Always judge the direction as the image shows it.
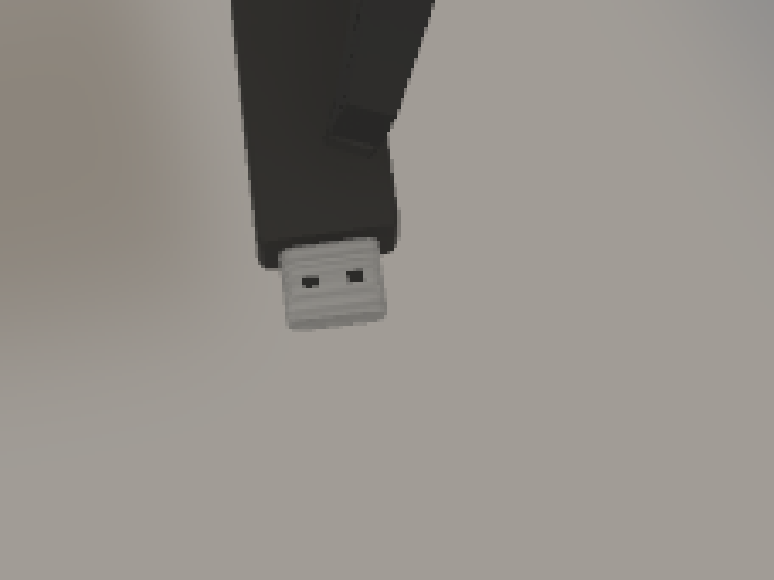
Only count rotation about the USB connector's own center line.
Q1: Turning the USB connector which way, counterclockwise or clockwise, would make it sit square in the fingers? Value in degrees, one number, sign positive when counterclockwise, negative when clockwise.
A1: -17
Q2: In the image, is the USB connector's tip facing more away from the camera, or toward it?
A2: Toward
